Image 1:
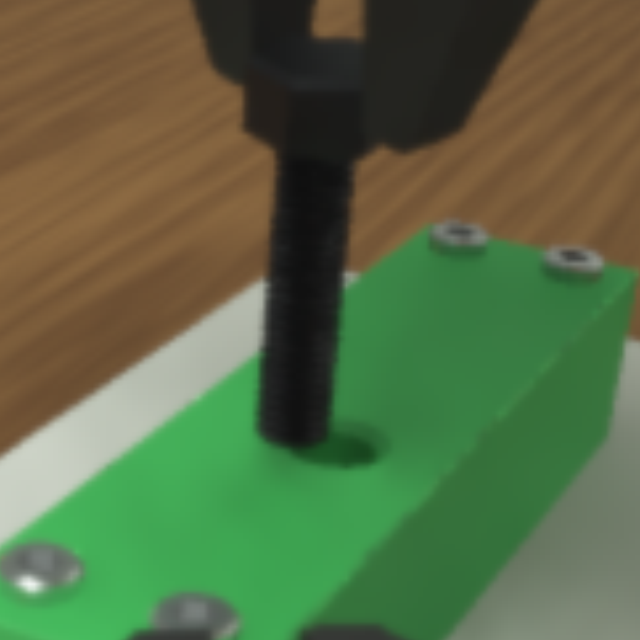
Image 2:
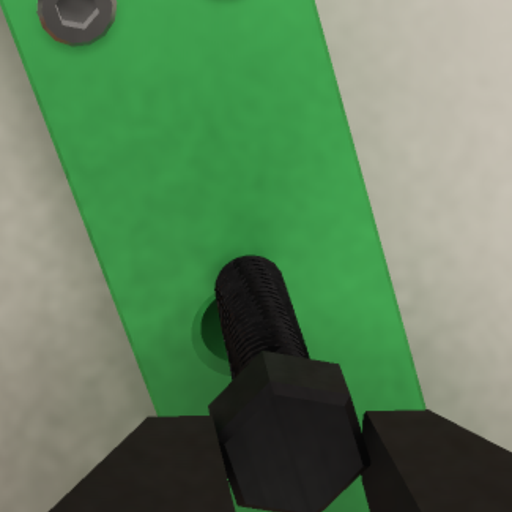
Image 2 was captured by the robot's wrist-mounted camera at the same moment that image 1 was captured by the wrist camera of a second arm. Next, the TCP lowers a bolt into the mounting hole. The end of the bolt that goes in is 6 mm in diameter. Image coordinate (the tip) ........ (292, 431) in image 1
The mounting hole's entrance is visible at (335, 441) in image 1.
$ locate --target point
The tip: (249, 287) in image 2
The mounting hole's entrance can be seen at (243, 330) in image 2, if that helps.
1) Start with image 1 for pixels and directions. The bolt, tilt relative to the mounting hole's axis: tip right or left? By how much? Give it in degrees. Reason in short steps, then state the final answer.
Tip at (292, 431)
20 mm back along its center line: (313, 189)
If it were straight, that would be at (314, 180)
The difference has a component of 0.3 px left
At about 13.93 px/mm, that's 0.3 / 13.93 = 0.0 mm
Its tail end leans asin(0.0 / 20) = 0° that way
=> 0 deg

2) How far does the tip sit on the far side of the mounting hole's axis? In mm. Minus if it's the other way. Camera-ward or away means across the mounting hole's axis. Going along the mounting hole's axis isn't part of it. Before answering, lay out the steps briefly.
Image 1: tip at (292, 431), mounting hole at (335, 441)
Image 2: tip at (249, 287), mounting hole at (243, 330)
Let g be the gap along the axis, d the offset away from image 1's camera, and s the offset to the right in image 1
s ≈ -3.5 mm
In image 1 it looks 0.5 mm out along the axis: 0.9 g + 0.44 d + 0.01 s = 0.5
In image 2 it looks -3.3 mm out along the axis: 0.48 g + 0.81 d + 0.34 s = -3.3
Solving: g = 2.6 mm, d = -4.2 mm
=> -4.2

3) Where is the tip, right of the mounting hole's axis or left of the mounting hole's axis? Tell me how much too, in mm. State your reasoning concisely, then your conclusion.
Tip at (292, 431), mounting hole at (335, 441)
Gap along the axis ≈ 2.6 mm
Pushed straight in, it lands at (289, 461)
Its miss has a component of 44.0 px left
Scale that way ≈ 12.58 px/mm
Offset = 44.0 / 12.58 = 3.5 mm
=> 3.5 mm left

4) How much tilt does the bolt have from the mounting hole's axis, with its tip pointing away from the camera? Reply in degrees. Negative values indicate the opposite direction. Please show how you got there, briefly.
Tip at (292, 431)
20 mm back along its center line: (313, 189)
If it were straight, that would be at (314, 180)
The difference has a component of 8.0 px towards the camera
At about 4.47 px/mm, that's 8.0 / 4.47 = 1.8 mm
Its tail end leans asin(1.8 / 20) = 5° that way, so its tip points away from the camera
=> 5
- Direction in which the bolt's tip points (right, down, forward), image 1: [-0.03, 0.81, 0.58]
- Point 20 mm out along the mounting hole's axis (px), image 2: (283, 453)
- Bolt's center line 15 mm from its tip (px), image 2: (269, 362)
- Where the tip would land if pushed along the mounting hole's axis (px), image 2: (244, 273)
